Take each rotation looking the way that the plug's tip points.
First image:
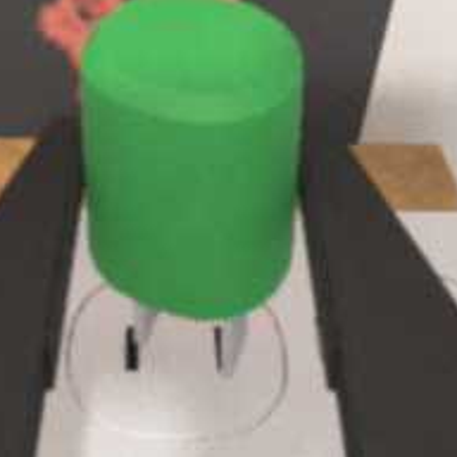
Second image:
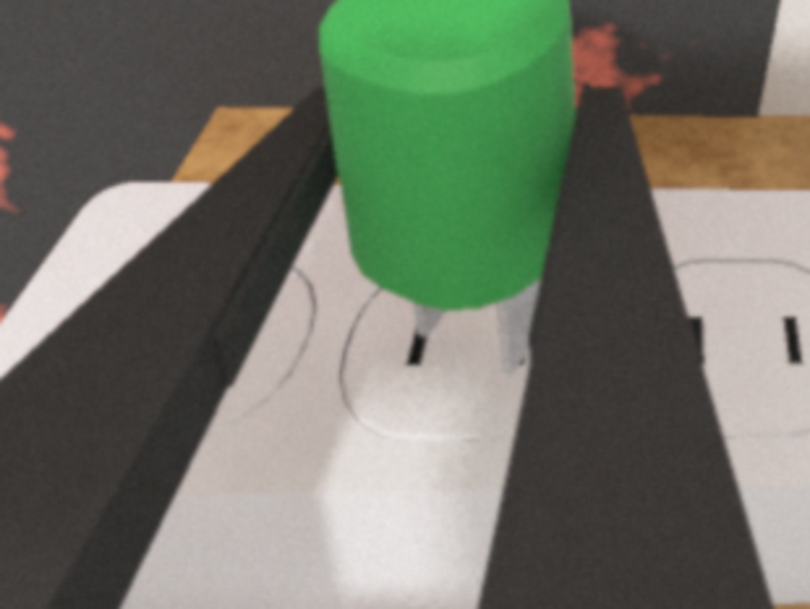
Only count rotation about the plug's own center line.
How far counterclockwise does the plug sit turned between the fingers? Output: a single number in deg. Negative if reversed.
-22
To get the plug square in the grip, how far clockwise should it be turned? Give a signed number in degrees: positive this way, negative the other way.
-22
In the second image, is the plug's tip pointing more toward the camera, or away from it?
away
